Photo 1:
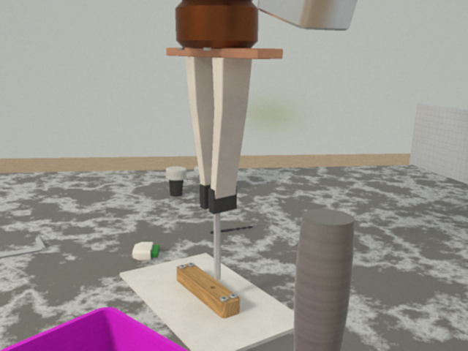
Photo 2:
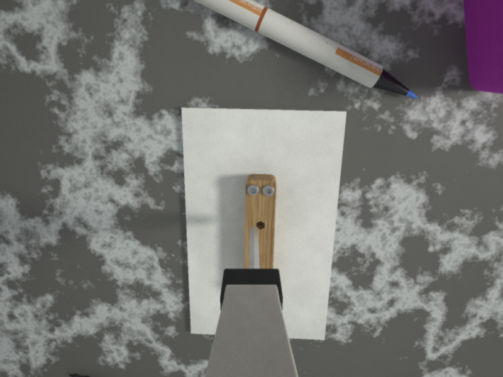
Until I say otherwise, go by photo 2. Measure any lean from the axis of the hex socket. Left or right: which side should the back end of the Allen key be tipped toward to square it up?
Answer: Left
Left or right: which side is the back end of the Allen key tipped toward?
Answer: Right
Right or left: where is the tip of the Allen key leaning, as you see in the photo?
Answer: left
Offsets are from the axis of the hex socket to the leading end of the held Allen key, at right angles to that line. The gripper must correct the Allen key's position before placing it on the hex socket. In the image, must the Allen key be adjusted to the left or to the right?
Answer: To the right
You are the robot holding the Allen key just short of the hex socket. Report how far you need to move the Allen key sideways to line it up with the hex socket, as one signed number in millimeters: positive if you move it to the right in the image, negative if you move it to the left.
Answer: +3 mm
